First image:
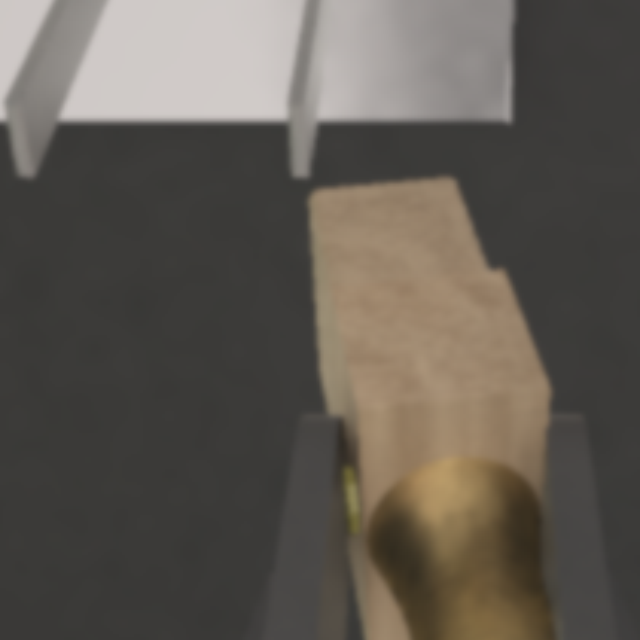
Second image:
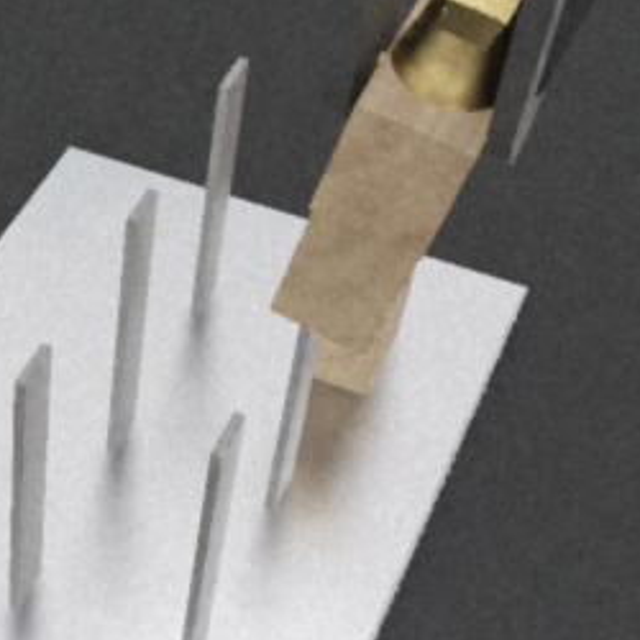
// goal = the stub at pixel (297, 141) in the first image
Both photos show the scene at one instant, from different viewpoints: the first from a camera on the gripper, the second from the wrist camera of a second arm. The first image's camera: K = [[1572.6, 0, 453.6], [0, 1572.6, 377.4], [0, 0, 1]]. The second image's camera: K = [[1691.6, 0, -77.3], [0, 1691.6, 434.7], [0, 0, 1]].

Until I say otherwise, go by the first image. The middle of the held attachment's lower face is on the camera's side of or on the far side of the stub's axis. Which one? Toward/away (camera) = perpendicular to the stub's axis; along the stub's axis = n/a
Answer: camera's side

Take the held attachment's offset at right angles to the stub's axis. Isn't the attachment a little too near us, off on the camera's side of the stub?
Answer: Yes

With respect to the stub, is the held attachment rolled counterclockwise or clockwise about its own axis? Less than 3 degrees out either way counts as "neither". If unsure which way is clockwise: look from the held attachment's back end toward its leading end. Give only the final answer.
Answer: neither

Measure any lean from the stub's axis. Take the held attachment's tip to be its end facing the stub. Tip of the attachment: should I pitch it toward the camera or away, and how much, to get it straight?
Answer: Toward, 2°

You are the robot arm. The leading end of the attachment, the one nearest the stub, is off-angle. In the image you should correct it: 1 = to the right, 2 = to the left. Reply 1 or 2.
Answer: 1

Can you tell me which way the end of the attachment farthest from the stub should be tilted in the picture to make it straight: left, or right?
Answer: Left

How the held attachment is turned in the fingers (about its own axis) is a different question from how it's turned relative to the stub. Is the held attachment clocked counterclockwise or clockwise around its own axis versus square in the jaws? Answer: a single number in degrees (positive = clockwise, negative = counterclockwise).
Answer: 0
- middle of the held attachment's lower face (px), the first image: [385, 280]
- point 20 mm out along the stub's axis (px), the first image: [281, 242]
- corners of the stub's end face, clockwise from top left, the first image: [288, 104], [302, 104], [307, 178], [293, 178]
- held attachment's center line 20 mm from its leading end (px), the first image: [422, 413]
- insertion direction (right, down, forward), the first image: [0.00, -0.61, 0.79]
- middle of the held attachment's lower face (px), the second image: [343, 283]
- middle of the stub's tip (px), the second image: [228, 432]
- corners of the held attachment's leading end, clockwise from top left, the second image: [322, 214], [416, 258], [364, 358], [266, 310]
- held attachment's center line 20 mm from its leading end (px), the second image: [401, 166]
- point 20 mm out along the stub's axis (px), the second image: [245, 328]
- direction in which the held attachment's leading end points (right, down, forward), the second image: [-0.14, 0.61, 0.78]
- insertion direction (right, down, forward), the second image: [0.02, 0.67, 0.74]
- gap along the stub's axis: 0.0304 m
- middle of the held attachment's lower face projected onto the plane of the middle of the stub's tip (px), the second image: [307, 446]
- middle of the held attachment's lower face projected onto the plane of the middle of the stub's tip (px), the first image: [395, 121]
